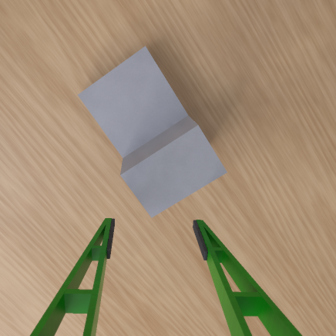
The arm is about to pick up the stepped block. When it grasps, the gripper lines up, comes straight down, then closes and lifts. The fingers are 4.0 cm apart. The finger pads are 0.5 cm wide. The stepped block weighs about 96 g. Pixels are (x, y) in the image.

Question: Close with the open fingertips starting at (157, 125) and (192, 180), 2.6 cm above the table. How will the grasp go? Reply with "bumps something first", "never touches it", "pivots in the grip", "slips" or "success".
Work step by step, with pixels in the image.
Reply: Way in: clear.
The fingers overlap it by 2.4 cm from their tips.
Width at the pads: 2.9 cm
Once gripped, the pads press on it head-on.
Weight: about 96 g
Center of mass: (156, 139), 1.4 cm horizontally from the middle of where it's gripped
The pads can hold that.
Answer: success
